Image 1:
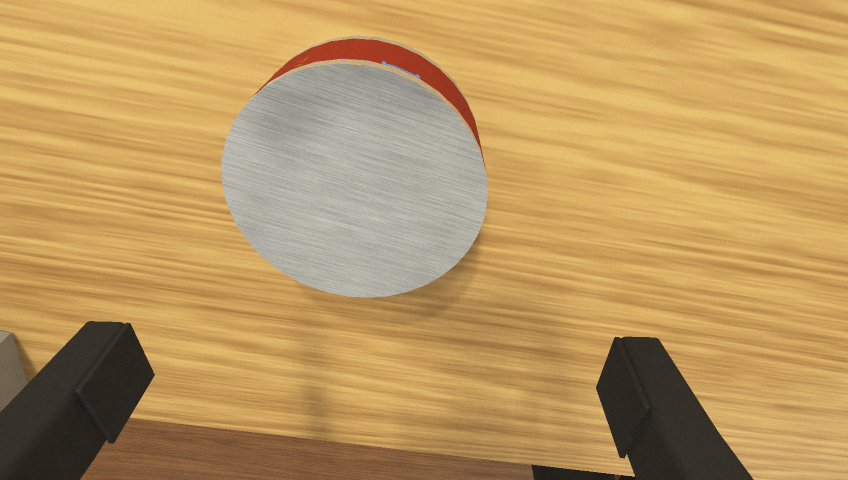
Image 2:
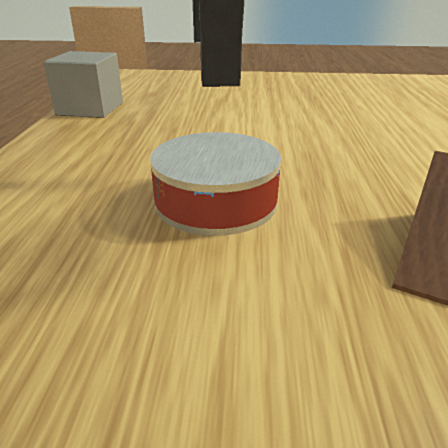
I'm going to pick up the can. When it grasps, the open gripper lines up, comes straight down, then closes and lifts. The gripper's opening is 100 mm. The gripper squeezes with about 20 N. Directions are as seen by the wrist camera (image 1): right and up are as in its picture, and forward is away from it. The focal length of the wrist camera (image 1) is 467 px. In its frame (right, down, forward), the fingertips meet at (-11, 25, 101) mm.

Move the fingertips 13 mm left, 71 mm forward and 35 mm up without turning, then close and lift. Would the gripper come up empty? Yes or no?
No

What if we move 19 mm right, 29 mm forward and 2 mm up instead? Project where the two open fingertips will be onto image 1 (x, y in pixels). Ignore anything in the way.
(272, 316) and (631, 326)

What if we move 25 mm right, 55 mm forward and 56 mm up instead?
(318, 143) and (617, 152)

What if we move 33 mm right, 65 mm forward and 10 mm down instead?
(346, 333) and (626, 341)

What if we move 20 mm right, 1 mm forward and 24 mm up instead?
(236, 237) and (694, 251)
